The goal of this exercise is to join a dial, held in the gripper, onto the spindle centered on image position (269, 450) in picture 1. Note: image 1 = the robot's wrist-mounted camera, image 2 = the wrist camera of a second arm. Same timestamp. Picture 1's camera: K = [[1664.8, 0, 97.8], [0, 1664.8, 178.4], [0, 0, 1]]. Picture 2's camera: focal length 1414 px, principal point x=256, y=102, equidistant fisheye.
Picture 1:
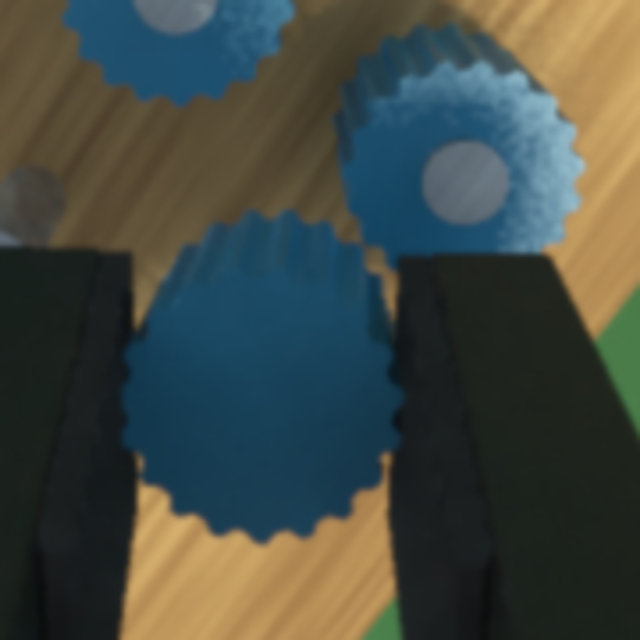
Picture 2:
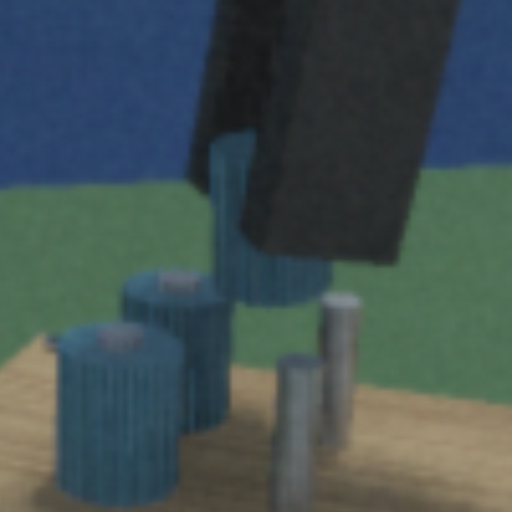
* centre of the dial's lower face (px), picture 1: x=272, y=326
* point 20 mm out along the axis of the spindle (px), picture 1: x=269, y=566
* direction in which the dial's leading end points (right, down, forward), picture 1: [0.14, -0.15, 0.98]
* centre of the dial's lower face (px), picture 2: x=272, y=284
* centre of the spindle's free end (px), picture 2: x=341, y=300
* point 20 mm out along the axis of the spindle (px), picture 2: x=351, y=171
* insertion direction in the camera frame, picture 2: [-0.06, 0.98, 0.21]
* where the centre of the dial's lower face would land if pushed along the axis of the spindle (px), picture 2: x=271, y=304
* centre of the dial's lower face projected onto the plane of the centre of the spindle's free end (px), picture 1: x=272, y=312
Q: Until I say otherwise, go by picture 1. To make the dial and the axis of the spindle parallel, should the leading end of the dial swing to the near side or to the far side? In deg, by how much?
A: 4.3° to the near side
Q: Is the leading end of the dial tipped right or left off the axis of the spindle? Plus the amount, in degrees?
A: 2.5° right
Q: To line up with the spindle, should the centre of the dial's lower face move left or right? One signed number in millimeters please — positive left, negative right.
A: 0
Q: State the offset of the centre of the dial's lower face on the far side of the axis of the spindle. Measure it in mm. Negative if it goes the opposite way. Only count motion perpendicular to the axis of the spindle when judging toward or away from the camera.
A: -11
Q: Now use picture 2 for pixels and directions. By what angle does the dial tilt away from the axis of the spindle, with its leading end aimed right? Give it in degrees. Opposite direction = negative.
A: 3.1
